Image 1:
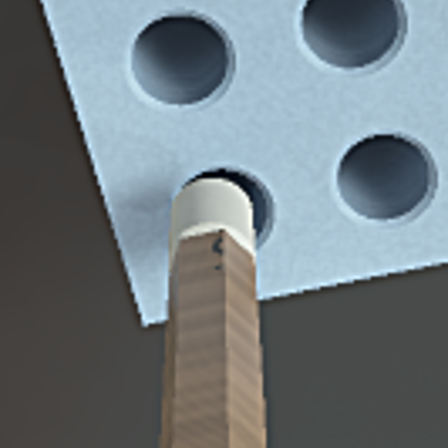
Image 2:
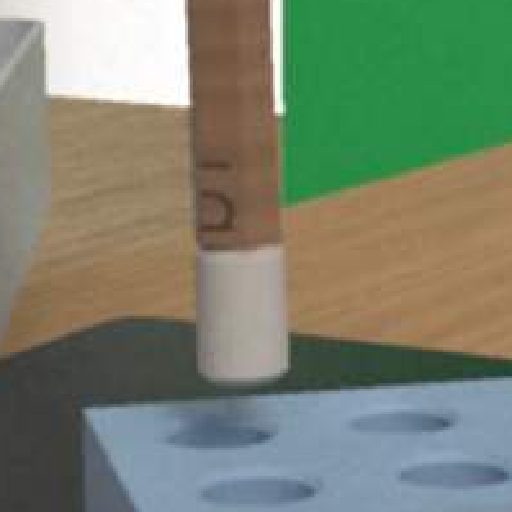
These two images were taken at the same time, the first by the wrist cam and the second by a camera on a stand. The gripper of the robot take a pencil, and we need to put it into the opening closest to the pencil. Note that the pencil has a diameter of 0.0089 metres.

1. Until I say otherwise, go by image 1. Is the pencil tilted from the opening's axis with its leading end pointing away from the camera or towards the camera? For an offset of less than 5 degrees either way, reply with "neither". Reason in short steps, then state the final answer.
Leading end at (211,211)
30 mm back along its center line: (211,346)
If it were straight, that would be at (207,338)
The difference has a component of 7.9 px away from the camera
At about 9.62 px/mm, that's 7.9 / 9.62 = 0.8 mm
Its rear end leans asin(0.8 / 30) = 2° that way, so its leading end points towards the camera
=> neither

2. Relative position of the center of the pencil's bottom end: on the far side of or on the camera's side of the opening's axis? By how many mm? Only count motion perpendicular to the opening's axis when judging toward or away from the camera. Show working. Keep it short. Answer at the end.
Image 1: leading end at (211,211), opening at (221,214)
Image 2: leading end at (244,377), opening at (218,431)
Let g be the gap along the axis, d the offset away from image 1's camera, and s the offset to the right in image 1
s ≈ -1.1 mm
In image 1 it looks -0.3 mm out along the axis: 0.39 g + 0.92 d + 0.01 s = -0.3
In image 2 it looks 5.3 mm out along the axis: 0.96 g + 0.02 d - 0.27 s = 5.3
Solving: g = 5.3 mm, d = -2.5 mm
=> camera's side, 2.5 mm
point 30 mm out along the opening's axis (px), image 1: (219,336)
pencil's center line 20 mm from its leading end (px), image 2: (235,179)
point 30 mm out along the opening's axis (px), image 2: (213,131)
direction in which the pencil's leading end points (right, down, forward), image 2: [0.02, 0.98, 0.20]
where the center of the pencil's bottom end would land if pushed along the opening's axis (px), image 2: (244,428)
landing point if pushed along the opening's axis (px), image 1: (211,193)
